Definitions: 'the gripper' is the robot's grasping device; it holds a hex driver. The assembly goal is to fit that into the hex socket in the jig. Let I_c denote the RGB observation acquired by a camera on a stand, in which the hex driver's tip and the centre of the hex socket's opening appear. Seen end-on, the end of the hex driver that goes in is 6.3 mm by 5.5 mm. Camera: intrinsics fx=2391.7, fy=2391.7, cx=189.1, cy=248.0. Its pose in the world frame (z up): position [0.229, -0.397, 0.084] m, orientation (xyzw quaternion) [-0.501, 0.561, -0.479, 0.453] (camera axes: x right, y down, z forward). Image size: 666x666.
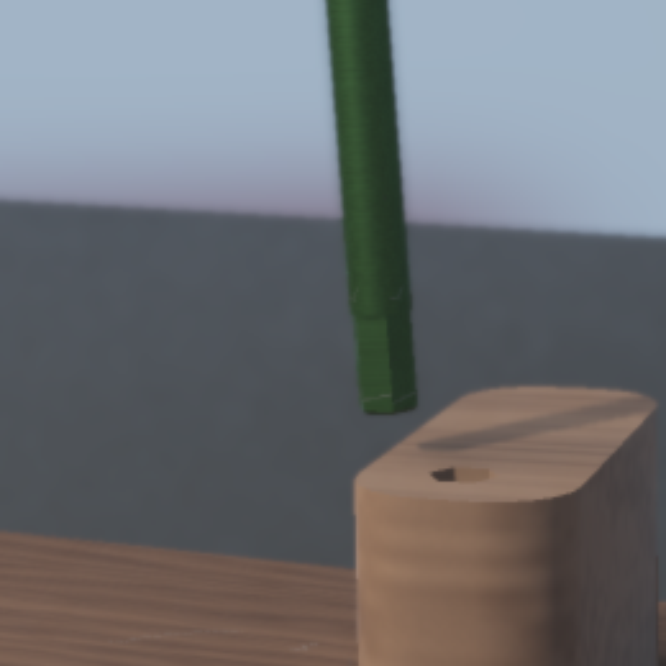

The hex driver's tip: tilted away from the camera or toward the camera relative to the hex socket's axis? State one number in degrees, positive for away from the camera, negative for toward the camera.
0
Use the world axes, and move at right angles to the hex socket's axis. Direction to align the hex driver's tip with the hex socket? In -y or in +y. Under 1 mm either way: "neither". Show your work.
Move right ≈ 7.2 mm, along [-0.18, -0.98, 0.00]
Move away from the camera ≈ -8.5 mm, along [0.98, -0.18, 0.00]
y: 7.2 × -0.98 + -8.5 × -0.18 = -5.5 mm
Answer: -y
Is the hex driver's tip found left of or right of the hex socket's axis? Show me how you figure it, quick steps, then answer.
Tip at [388, 409], hex socket at [463, 474]
Gap along the axis ≈ 4.7 mm
Pushed straight in, it lands at [389, 456]
Its miss has a component of 73.4 px left
Scale that way ≈ 10.23 px/mm
Offset = 73.4 / 10.23 = 7.2 mm
Answer: left
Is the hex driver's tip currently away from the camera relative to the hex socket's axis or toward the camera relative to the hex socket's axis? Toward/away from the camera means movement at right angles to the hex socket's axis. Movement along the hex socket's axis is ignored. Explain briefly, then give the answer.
Tip at [388, 409], hex socket at [463, 474]
Gap along the axis ≈ 4.7 mm
Pushed straight in, it lands at [389, 456]
Its miss has a component of 19.2 px away from the camera
Scale that way ≈ 2.27 px/mm
Offset = 19.2 / 2.27 = 8.5 mm
Answer: away
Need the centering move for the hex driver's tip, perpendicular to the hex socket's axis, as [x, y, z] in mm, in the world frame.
[-9.6, -5.5, 0.0]
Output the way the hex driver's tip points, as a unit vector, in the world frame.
[-0.02, -0.06, -1.00]
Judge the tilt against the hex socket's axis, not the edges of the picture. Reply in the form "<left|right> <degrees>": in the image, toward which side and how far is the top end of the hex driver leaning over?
left 3
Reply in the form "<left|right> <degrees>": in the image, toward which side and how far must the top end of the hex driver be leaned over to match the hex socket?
right 3
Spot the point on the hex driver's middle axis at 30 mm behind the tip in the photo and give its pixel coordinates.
[365, 110]
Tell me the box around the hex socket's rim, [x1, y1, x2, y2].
[429, 467, 497, 482]
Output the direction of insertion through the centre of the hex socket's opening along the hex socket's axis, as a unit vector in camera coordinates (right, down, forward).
[0.03, 0.99, 0.13]
